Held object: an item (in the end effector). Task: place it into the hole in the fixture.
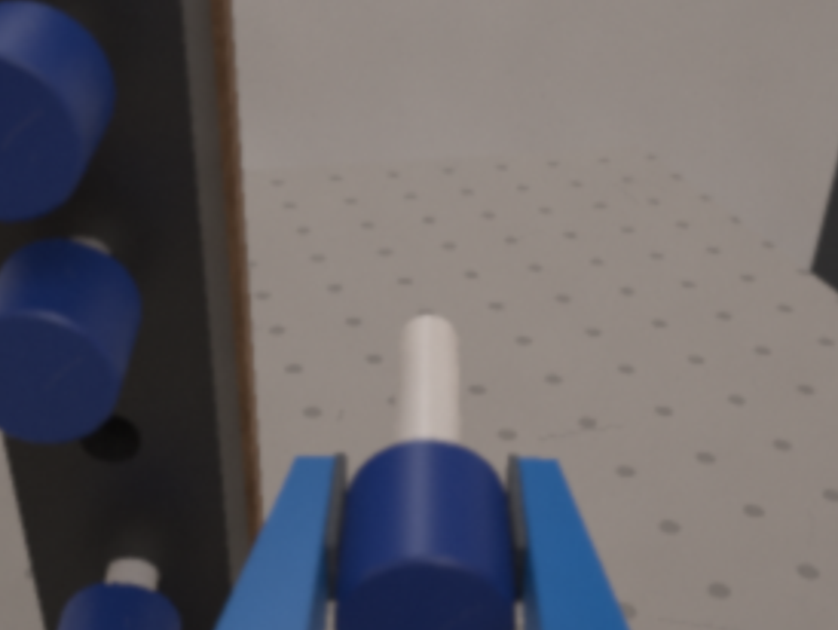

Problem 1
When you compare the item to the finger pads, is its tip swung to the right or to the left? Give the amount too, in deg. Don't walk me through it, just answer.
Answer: 0°

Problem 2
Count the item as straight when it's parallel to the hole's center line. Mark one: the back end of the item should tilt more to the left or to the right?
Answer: right

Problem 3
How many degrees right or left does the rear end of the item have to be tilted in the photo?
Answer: 4° right.

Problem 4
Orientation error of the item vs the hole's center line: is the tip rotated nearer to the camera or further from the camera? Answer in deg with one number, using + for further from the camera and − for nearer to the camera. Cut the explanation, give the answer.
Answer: -1

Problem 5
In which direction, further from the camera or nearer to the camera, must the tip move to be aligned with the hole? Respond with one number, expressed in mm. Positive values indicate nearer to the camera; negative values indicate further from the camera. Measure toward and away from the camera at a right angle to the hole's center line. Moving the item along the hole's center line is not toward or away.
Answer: -28.5

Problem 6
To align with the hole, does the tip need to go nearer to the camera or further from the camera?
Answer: Further

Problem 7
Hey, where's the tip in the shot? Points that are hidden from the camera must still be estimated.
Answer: [428, 339]

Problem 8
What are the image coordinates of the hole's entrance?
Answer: [110, 438]

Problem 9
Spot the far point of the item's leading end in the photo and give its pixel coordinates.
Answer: [424, 360]

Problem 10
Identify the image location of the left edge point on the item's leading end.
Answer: [403, 335]

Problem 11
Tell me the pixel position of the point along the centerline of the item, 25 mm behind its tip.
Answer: [427, 440]

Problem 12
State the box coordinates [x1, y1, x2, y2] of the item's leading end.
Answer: [403, 316, 453, 360]

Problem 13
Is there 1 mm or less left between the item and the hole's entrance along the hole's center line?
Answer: No

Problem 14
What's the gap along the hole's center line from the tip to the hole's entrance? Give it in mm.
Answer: 9.3 mm

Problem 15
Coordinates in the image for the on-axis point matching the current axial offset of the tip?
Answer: [99, 474]

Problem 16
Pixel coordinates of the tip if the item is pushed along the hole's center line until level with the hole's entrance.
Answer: [423, 308]

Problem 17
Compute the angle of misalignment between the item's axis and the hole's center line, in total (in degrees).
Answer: 5
